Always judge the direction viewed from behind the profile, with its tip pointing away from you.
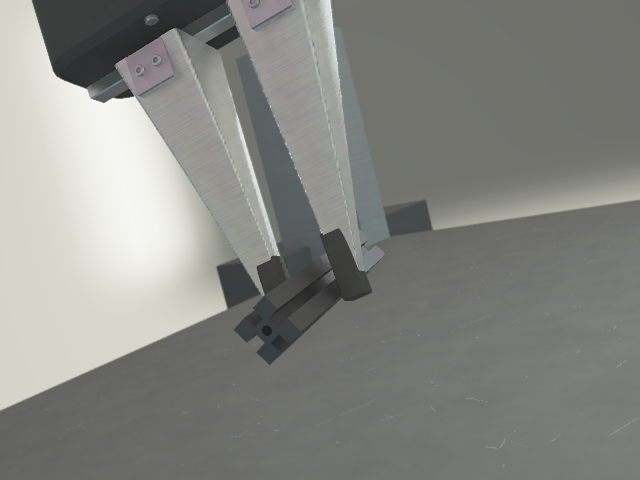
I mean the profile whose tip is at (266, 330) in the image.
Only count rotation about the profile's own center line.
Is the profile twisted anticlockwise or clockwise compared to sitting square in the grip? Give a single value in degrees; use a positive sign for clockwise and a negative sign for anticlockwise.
+21.7
